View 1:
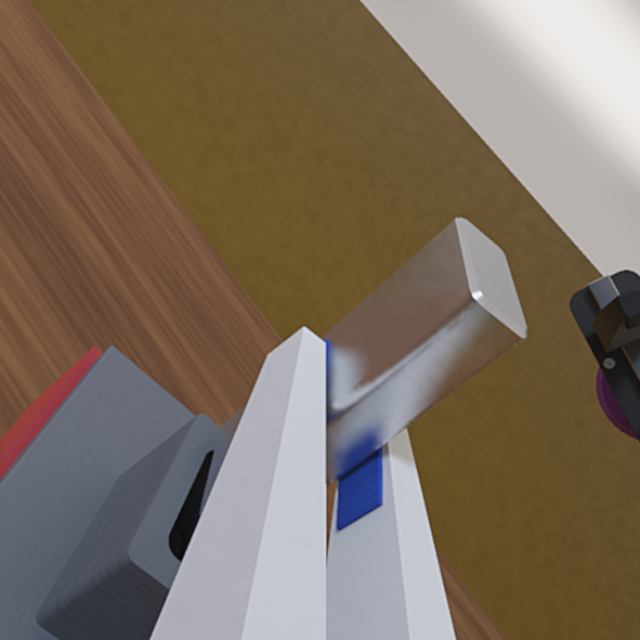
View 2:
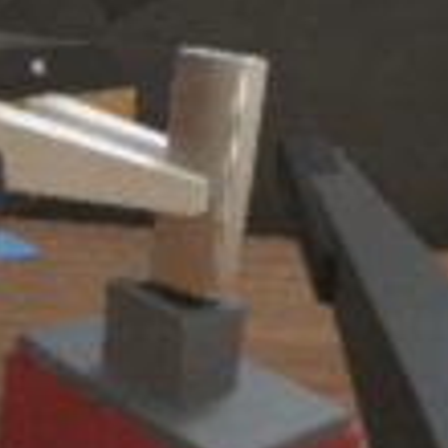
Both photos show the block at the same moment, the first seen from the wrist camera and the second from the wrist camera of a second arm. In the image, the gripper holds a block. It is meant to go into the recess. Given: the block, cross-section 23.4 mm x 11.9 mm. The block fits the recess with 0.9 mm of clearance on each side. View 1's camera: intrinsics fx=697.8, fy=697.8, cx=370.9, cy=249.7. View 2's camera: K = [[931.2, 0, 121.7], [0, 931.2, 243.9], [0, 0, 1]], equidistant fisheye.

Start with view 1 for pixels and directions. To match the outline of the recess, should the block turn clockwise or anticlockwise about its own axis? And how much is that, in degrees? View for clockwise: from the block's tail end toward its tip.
9° clockwise
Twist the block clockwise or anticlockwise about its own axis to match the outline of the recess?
clockwise
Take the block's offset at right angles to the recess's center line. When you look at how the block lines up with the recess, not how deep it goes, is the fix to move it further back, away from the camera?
No
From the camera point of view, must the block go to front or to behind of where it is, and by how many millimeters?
To front, 5 mm
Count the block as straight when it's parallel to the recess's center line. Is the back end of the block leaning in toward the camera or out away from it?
toward
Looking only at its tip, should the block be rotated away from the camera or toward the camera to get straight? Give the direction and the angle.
Toward the camera, 2°
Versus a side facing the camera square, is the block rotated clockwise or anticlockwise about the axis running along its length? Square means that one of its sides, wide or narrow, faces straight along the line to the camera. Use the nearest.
anticlockwise
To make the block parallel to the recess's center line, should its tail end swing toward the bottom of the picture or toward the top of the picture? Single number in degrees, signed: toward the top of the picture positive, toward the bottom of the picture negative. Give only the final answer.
-3
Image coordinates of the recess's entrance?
(216, 513)
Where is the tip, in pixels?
(233, 483)
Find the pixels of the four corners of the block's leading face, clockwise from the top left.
(221, 428), (262, 451), (246, 545), (199, 521)
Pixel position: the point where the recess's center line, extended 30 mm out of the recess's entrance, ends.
(330, 435)
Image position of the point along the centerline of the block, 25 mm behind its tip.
(318, 413)
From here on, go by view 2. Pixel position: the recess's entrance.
(175, 292)
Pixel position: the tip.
(190, 288)
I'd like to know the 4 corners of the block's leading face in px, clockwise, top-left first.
(149, 280), (171, 275), (231, 296), (210, 302)
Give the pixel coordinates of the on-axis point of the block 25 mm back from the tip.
(202, 202)
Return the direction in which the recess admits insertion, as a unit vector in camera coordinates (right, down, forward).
[-0.06, 0.95, 0.30]
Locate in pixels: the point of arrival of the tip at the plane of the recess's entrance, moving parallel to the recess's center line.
(189, 298)
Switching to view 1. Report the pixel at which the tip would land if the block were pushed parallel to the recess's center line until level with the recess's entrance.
(223, 490)
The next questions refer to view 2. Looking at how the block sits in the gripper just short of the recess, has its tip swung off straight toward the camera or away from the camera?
Its tip has swung 3° toward the camera.
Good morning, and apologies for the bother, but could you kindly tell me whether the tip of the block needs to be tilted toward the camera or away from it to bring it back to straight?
Away
